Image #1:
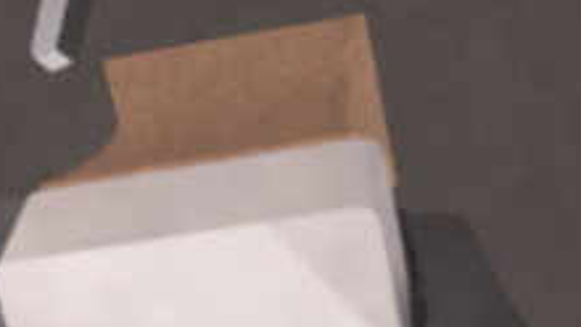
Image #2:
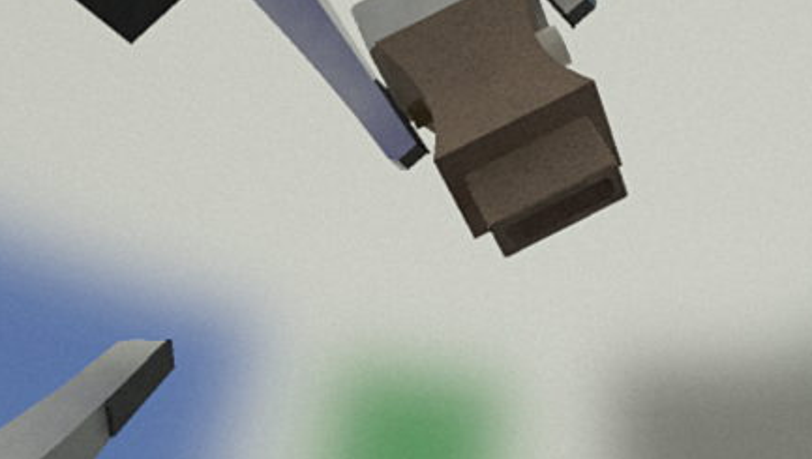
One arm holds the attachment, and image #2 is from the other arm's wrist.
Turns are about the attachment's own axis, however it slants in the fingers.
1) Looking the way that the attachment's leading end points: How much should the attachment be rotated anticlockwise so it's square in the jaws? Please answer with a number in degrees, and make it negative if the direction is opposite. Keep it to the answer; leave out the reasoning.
-14
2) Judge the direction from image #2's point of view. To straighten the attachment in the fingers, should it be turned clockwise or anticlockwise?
anticlockwise
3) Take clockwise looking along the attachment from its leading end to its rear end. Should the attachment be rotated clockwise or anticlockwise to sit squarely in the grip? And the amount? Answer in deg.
14° anticlockwise
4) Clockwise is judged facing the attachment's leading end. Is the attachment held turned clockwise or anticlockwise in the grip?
clockwise
